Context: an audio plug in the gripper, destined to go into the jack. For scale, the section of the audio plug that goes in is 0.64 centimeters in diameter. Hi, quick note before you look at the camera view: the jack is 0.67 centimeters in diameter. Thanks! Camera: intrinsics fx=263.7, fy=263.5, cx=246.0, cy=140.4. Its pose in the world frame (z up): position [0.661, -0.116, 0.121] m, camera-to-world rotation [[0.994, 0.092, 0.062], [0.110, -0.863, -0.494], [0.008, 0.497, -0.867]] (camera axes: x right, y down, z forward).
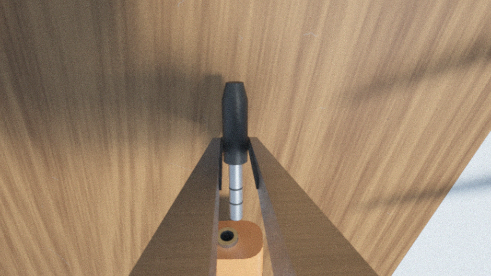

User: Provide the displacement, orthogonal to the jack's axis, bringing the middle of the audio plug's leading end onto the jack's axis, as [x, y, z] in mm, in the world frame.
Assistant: [-4.5, -0.6, 3.6]

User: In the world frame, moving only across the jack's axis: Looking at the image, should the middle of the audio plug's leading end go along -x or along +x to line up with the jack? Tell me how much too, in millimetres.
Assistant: -x, 4.5 mm

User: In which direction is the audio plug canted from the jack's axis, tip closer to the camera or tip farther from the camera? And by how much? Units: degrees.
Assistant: Closer, 10°

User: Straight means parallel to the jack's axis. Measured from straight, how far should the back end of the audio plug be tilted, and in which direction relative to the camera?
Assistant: 10°, toward the camera

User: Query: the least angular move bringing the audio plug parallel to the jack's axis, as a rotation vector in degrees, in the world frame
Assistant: [10, 1, 1]

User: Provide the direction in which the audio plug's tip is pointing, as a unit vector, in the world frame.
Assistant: [0.10, -0.98, 0.18]

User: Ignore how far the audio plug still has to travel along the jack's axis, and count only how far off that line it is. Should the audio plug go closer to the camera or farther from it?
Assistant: Closer

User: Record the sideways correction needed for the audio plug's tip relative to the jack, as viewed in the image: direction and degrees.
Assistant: Right, 2°

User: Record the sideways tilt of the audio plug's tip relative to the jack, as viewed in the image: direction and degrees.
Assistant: Left, 2°

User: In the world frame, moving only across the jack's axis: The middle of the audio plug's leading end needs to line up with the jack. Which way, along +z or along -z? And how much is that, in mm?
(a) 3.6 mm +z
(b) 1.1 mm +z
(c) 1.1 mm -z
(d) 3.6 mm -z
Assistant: a

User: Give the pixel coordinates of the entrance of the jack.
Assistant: (227, 235)

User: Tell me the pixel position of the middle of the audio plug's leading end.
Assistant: (236, 218)

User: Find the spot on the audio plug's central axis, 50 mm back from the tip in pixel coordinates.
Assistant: (235, 115)

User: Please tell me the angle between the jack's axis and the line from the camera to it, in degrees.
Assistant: 41°

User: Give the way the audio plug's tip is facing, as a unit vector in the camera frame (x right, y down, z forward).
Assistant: [0.00, 0.94, 0.34]

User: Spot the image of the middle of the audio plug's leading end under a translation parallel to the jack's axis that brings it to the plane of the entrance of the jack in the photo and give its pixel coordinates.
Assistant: (236, 229)

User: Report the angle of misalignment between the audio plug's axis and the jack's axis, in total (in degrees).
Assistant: 10°
